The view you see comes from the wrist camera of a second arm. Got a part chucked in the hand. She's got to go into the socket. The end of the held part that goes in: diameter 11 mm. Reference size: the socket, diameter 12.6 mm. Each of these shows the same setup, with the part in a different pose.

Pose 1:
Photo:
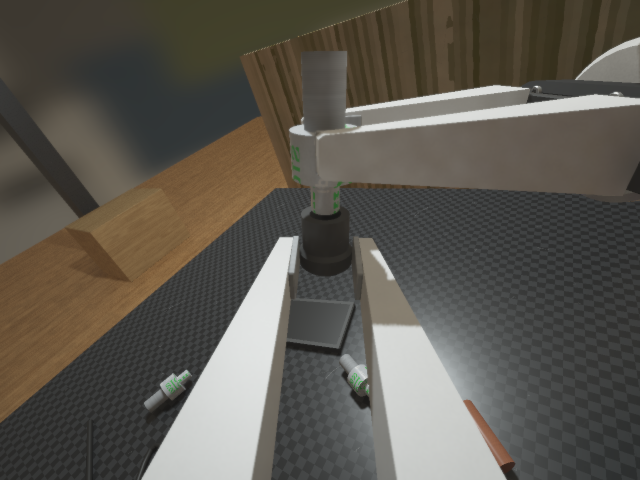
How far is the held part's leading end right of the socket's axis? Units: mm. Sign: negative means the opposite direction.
0.0

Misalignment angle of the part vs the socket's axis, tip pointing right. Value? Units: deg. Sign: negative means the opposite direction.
0

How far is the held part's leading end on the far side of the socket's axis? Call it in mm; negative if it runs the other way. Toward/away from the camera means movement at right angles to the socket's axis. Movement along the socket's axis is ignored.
0.0
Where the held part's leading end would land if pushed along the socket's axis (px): (325, 213)
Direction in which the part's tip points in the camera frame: [0.02, 0.87, 0.49]
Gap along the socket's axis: 1.7 mm

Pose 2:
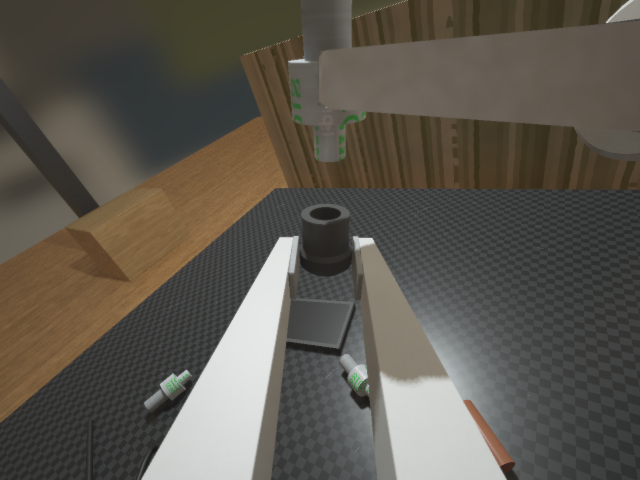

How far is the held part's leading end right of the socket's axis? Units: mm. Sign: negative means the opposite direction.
+1.9

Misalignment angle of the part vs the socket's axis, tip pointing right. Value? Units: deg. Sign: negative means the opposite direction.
+1

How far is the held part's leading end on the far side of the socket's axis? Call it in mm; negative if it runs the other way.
-0.9
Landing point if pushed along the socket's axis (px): (330, 214)
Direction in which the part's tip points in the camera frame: [0.04, 0.84, 0.54]
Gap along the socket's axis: 22.5 mm

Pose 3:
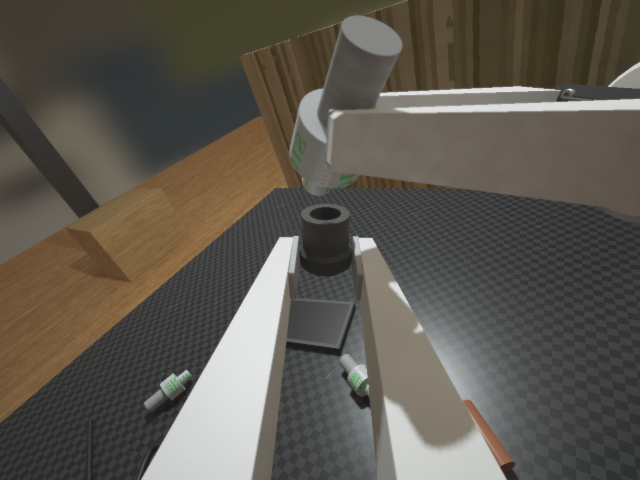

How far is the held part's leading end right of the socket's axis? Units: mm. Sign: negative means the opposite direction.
-3.2

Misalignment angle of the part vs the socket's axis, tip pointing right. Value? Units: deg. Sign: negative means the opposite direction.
-15

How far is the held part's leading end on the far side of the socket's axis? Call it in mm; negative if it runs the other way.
-3.5
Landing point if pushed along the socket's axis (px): (317, 217)
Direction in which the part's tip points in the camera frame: [-0.24, 0.47, 0.85]
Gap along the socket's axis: 13.5 mm

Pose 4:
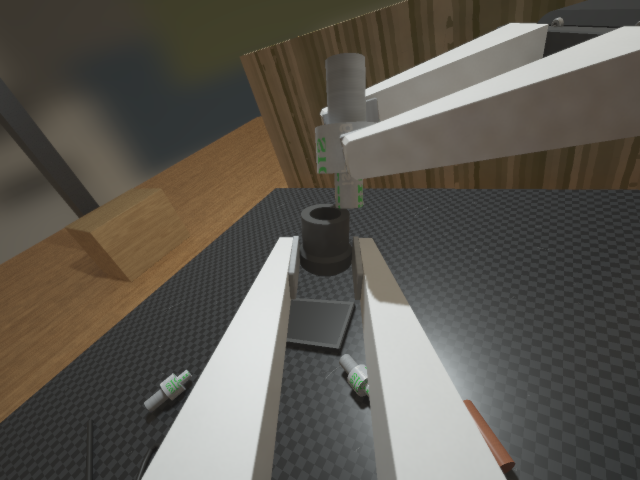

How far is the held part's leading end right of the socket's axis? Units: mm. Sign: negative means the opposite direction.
+9.5

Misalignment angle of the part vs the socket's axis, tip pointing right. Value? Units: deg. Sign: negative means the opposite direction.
+3

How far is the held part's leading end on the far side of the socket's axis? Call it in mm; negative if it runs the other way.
+2.8
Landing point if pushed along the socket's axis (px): (349, 210)
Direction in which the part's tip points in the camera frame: [0.05, 0.97, 0.22]
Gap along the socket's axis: 1.7 mm

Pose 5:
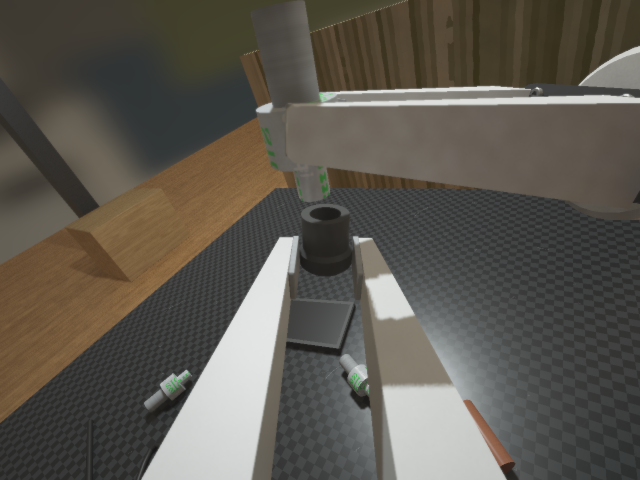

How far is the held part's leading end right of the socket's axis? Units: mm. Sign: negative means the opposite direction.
-3.8

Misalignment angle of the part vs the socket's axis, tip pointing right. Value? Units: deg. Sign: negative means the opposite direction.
+9

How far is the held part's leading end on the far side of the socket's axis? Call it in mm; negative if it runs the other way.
-10.9
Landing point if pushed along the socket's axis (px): (315, 226)
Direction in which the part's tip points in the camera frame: [0.17, 0.83, 0.53]
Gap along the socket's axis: 12.1 mm

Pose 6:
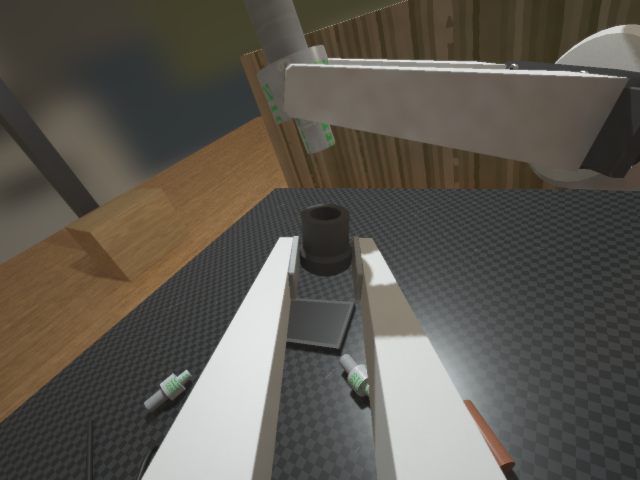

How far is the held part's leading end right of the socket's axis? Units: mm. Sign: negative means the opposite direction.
-1.1

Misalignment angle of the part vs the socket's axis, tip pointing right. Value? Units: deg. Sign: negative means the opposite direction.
+20

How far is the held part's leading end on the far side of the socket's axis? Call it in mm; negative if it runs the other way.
+5.2
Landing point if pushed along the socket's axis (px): (322, 208)
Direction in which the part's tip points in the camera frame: [0.35, 0.86, 0.38]
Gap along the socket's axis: 24.2 mm

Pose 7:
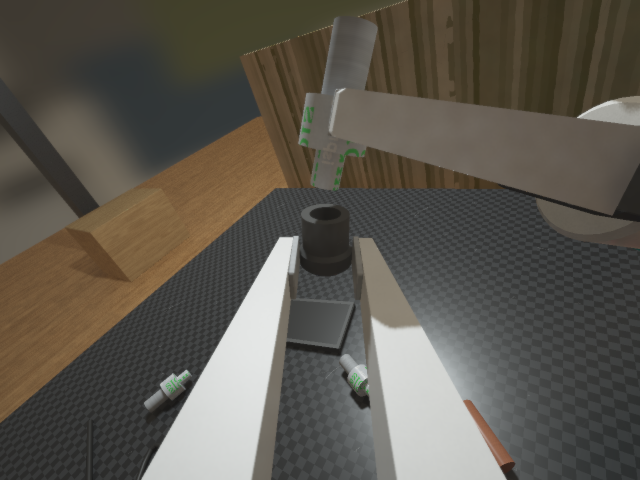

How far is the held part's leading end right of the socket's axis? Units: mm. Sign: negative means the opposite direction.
-0.3

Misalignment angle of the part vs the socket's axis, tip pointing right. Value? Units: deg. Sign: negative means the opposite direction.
-12

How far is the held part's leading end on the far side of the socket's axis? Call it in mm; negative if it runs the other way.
0.0
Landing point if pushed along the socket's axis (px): (324, 213)
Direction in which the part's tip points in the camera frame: [-0.19, 0.93, 0.33]
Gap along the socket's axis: 11.1 mm

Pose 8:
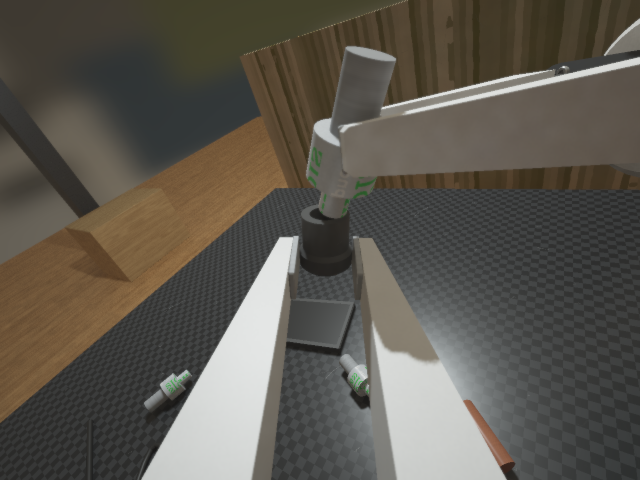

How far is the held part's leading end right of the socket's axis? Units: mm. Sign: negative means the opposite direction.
+2.7

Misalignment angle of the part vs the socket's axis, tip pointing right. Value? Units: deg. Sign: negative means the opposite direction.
-11

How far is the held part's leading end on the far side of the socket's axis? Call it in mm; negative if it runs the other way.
-2.7
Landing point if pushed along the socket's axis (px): (332, 216)
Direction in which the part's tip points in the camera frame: [-0.17, 0.75, 0.64]
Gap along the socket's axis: 2.7 mm
